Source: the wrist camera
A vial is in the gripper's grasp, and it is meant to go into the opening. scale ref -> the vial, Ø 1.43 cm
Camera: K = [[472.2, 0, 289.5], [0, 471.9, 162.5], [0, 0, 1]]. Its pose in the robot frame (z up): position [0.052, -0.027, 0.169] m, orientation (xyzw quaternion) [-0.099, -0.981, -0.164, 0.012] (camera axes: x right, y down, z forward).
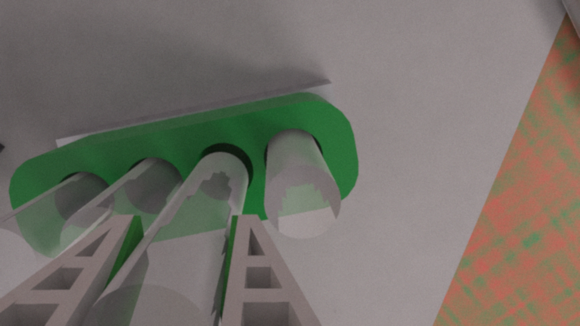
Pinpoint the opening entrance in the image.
(223, 172)
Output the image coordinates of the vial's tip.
(221, 178)
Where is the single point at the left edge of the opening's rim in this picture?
(193, 172)
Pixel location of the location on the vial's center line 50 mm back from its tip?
(187, 253)
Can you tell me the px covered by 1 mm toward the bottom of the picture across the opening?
3.6
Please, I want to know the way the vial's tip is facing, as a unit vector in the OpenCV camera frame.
[-0.03, -0.21, 0.98]
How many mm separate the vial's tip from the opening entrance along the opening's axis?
Can't tell exactly when looking along the axis: probably 0 to 8 mm. A side view would help.
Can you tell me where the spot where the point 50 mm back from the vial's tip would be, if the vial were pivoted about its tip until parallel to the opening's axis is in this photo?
(187, 253)
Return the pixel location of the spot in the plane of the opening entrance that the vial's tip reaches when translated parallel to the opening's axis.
(222, 174)
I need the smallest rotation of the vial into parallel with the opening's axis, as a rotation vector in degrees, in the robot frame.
[0, 0, 0]
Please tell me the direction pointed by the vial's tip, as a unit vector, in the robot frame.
[0.00, 0.12, -0.99]
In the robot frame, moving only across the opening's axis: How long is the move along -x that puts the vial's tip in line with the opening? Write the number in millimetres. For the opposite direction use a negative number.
0.4
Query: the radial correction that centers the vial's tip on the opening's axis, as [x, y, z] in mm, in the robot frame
[-0.4, -0.6, -0.1]
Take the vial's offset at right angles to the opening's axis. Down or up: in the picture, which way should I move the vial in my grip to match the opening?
up
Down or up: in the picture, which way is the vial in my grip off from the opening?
down
